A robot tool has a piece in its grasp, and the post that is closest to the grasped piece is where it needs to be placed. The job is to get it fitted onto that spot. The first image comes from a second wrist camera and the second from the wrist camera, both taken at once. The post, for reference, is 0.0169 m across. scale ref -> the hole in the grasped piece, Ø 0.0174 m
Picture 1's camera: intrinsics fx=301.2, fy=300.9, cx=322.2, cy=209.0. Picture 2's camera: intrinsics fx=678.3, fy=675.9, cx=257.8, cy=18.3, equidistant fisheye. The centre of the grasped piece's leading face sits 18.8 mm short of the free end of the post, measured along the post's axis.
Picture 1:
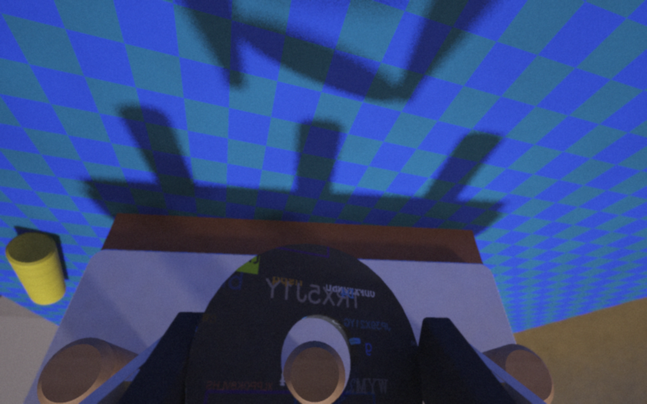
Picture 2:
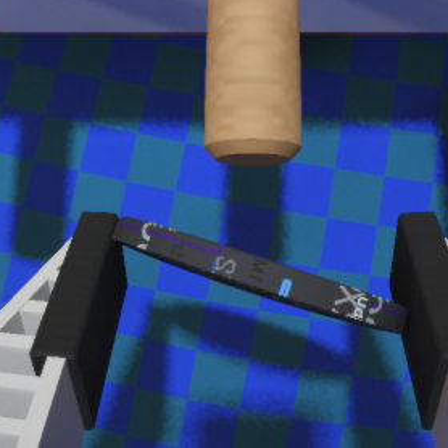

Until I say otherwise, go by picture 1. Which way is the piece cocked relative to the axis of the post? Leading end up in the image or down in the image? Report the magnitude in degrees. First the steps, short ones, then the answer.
Leading end at (314, 360)
10 mm back along its center line: (335, 355)
If it were straight, that would be at (318, 352)
The difference has a component of 2.2 px down in the image
At about 5.87 px/mm, that's 2.2 / 5.87 = 0.4 mm
Its back end leans asin(0.4 / 10) = 2° that way, so its leading end points up in the image
=> up, 2°
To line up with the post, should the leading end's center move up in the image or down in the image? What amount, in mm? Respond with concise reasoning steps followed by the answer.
Leading end at (314, 360), post at (315, 373)
Gap along the axis ≈ 18.8 mm
Pushed straight on, it lands at (309, 370)
Its miss has a component of 3.0 px up in the image
Scale that way ≈ 4.27 px/mm
Offset = 3.0 / 4.27 = 0.7 mm
=> down, 0.7 mm
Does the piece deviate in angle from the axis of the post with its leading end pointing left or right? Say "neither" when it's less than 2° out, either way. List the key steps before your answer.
Leading end at (314, 360)
10 mm back along its center line: (335, 355)
If it were straight, that would be at (318, 352)
The difference has a component of 16.9 px right
At about 5.32 px/mm, that's 16.9 / 5.32 = 3.2 mm
Its back end leans asin(3.2 / 10) = 19° that way, so its leading end points left
=> left
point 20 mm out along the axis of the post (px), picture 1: (322, 363)
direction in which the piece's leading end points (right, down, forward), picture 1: [-0.41, 0.48, 0.78]
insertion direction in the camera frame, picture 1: [-0.10, 0.56, 0.82]
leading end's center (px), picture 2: (262, 269)
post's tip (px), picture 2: (252, 160)
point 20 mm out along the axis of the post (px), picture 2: (252, 276)
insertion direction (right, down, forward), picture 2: [0.00, -0.92, 0.38]
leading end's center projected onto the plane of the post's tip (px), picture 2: (262, 160)
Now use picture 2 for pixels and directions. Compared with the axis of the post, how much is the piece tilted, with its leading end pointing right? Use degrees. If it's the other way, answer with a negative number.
+19
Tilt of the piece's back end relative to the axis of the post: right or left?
left
